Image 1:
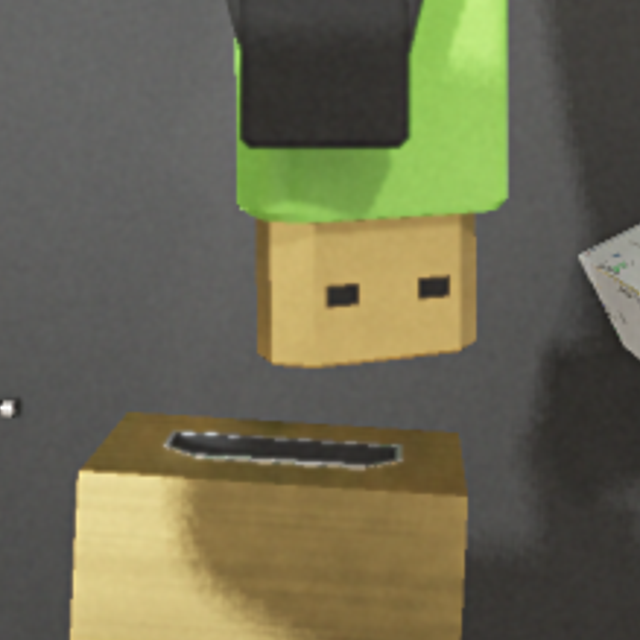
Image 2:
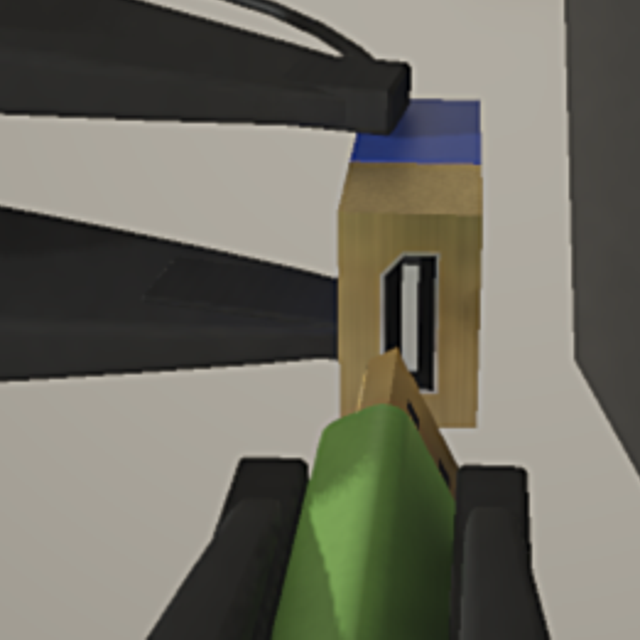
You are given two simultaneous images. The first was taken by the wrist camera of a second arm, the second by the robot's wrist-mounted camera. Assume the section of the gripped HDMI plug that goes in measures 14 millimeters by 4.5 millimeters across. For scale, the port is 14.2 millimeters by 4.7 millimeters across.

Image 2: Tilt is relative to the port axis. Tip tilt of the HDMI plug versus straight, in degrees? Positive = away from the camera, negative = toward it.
+3°

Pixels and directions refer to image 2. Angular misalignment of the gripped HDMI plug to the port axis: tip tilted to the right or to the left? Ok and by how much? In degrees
right, 2°

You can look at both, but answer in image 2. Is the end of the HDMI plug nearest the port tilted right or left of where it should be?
right

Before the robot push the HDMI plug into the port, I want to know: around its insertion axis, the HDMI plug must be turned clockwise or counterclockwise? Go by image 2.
Clockwise

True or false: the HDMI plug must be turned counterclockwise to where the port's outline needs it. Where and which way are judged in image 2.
False

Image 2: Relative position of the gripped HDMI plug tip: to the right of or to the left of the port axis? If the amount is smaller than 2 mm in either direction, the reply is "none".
none

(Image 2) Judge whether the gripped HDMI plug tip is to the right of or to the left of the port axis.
right

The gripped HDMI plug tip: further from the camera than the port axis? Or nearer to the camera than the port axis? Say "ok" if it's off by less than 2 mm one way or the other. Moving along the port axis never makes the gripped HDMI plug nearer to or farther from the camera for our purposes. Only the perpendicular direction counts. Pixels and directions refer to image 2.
further
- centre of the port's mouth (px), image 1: [282, 450]
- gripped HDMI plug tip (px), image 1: [374, 352]
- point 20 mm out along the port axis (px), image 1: [298, 132]
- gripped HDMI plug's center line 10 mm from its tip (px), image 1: [373, 194]
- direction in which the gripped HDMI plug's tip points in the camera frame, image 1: [0.01, 1.00, 0.02]
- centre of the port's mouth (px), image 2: [409, 323]
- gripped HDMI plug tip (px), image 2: [408, 421]
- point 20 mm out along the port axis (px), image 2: [394, 485]
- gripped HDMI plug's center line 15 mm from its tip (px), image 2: [393, 550]
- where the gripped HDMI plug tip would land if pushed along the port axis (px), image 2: [412, 374]
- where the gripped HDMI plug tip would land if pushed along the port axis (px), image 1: [369, 454]
